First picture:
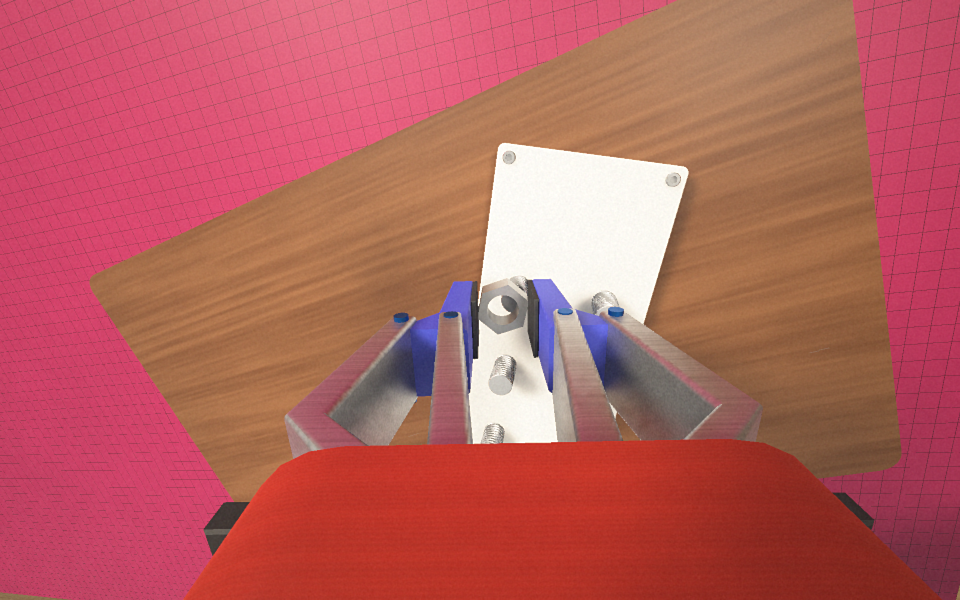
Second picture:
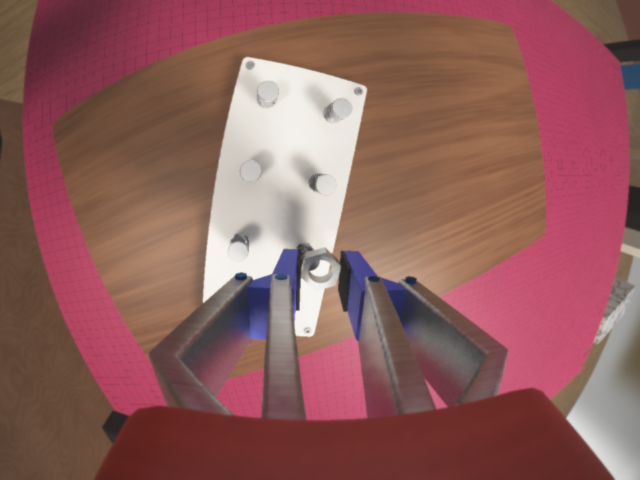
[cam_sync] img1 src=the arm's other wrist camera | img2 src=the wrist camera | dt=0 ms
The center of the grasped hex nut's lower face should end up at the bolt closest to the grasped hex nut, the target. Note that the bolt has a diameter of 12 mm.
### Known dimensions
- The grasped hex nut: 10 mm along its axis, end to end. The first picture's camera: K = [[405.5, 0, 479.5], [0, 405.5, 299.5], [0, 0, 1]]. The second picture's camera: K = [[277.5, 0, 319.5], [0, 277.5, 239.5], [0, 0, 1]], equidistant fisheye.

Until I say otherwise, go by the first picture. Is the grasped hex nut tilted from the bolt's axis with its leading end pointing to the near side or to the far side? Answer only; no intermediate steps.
far side

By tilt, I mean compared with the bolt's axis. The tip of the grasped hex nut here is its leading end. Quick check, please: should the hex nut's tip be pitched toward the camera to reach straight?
Yes

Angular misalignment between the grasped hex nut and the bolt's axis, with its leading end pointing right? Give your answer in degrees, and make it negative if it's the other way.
-9

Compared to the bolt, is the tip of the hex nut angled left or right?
Left.
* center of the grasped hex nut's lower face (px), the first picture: (502, 301)
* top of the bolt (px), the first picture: (513, 301)
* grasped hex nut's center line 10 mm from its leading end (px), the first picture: (502, 310)
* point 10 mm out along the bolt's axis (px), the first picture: (511, 309)
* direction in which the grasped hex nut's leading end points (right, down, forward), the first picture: [0.02, -0.33, 0.94]
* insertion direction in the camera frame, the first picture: [0.19, -0.34, 0.92]
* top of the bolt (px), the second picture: (310, 261)
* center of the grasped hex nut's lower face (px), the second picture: (319, 265)
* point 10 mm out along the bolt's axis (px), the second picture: (314, 268)
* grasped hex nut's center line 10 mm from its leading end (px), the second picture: (320, 272)
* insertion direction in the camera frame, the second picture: [-0.23, -0.25, 0.94]
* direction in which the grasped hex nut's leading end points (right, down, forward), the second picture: [-0.05, -0.26, 0.96]
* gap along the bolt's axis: 3.6 mm
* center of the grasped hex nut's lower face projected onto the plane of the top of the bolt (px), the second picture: (318, 263)
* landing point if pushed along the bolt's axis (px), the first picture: (503, 299)
